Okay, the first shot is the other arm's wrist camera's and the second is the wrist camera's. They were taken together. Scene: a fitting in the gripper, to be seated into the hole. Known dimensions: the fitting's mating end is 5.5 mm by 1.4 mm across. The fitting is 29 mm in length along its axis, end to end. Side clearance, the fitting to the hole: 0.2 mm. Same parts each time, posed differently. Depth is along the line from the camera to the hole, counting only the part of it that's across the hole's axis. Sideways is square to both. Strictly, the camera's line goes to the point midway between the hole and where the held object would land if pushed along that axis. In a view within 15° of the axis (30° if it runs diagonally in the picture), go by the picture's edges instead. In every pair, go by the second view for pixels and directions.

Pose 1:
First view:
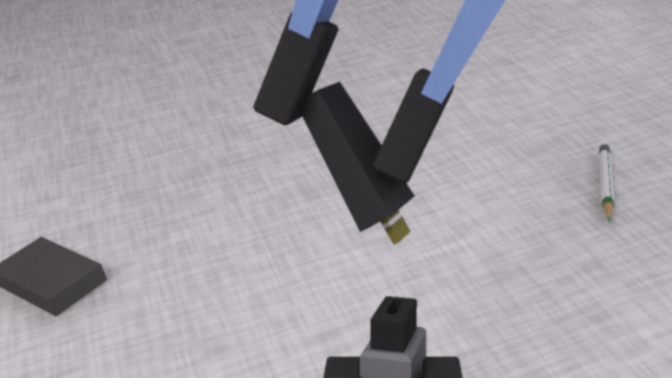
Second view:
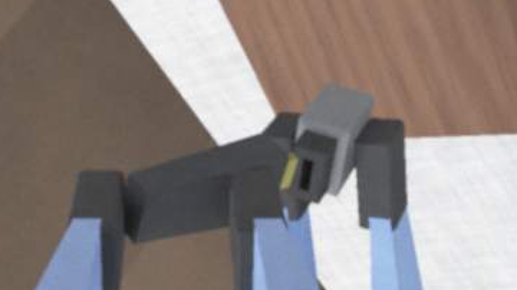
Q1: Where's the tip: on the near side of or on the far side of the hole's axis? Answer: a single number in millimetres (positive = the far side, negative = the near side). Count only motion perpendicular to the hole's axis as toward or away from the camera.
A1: -5.9
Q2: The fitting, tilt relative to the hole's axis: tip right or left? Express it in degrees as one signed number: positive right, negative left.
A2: 30
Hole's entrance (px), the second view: (306,175)
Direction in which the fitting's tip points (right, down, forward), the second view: [0.83, -0.12, 0.55]
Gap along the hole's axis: 10.5 mm

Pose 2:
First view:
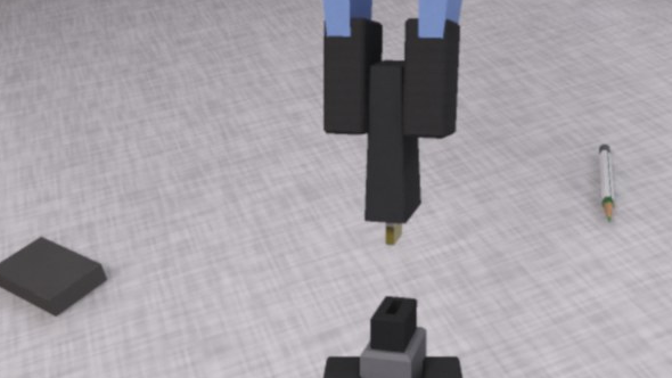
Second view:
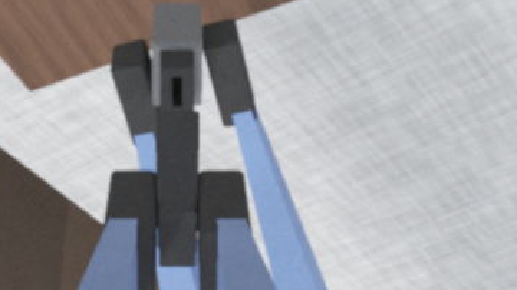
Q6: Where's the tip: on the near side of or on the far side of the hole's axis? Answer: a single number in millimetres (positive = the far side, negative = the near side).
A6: 0.0
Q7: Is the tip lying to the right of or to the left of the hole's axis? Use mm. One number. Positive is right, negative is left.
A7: 0.0
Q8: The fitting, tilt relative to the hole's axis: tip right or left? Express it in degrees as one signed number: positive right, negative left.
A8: 0
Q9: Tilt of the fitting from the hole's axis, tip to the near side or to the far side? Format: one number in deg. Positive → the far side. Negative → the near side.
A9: 0
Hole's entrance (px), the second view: (177,92)
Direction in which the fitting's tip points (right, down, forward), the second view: [0.00, -0.44, 0.90]
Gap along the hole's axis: 12.3 mm

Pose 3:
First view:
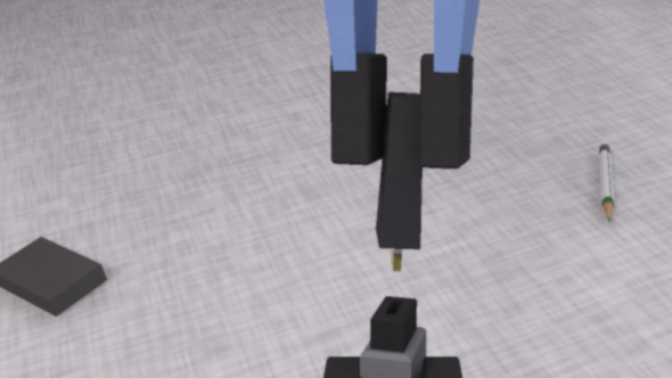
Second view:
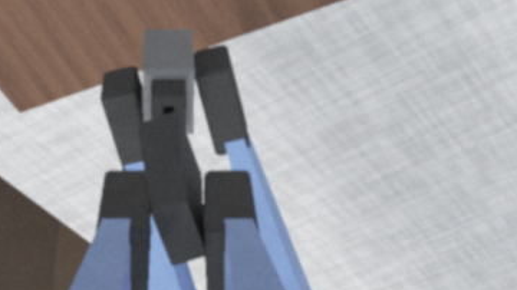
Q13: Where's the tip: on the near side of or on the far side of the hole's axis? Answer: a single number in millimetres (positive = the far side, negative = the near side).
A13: -1.2
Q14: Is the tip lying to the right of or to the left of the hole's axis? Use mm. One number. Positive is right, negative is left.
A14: 0.0
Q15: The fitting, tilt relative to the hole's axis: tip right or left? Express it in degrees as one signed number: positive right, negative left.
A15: -3
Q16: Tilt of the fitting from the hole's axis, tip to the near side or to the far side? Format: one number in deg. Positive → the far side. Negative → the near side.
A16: 4
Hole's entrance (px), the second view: (168,121)
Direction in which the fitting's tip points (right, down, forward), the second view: [-0.05, -0.37, 0.93]
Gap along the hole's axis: 7.1 mm
